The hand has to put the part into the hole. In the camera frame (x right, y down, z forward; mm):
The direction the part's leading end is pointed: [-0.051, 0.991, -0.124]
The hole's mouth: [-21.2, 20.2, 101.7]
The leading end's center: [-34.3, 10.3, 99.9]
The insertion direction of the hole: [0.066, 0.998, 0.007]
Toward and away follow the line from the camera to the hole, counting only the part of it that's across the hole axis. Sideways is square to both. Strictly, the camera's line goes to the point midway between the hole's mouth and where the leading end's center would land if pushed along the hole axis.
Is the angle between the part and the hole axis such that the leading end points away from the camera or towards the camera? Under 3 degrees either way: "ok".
towards

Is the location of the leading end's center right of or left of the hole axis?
left

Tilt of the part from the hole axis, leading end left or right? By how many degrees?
8 degrees left
